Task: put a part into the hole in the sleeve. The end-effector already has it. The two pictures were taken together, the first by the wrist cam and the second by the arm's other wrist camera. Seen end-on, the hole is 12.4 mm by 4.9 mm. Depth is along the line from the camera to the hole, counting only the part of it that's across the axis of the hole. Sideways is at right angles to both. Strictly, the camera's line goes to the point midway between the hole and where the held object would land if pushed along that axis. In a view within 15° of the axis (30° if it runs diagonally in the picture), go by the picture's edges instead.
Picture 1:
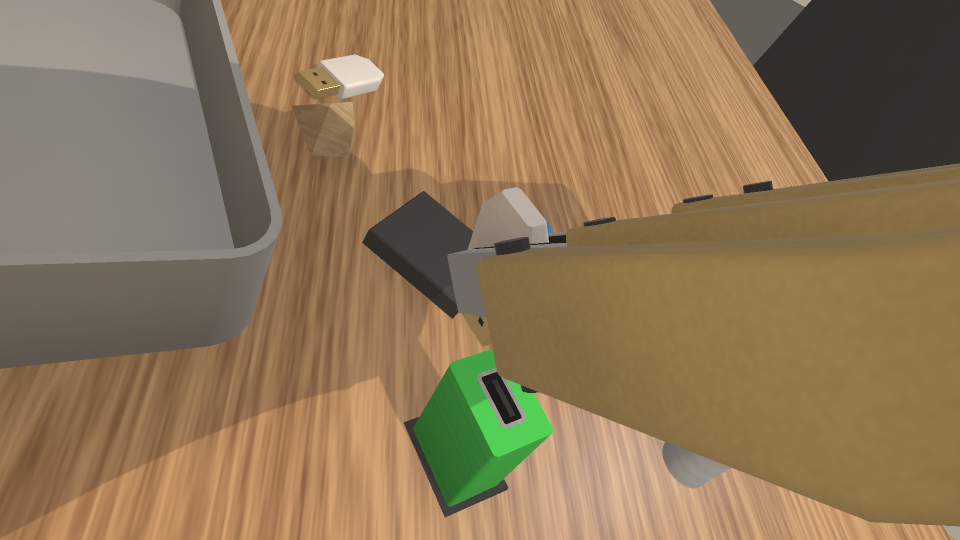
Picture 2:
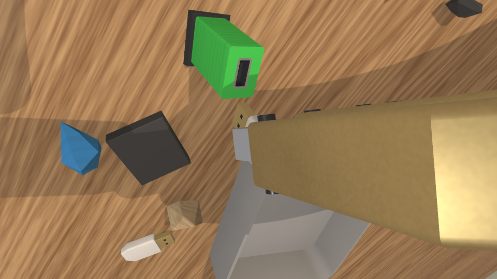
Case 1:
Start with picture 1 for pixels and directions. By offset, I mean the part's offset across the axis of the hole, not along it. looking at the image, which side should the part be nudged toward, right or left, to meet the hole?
right

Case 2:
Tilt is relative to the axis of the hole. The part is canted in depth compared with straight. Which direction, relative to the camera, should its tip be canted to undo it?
Away from the camera

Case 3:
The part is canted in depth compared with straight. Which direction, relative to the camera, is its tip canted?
Toward the camera

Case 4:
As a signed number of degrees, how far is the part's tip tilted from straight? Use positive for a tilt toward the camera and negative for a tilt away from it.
+3.6°

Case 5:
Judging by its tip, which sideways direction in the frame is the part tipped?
Right

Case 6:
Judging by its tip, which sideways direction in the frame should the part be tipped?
Left

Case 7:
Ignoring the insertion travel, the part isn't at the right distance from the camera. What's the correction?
Bring it closer to the camera.

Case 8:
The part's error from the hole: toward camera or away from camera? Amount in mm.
Away from camera, 9.5 mm.

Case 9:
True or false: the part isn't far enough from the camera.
False
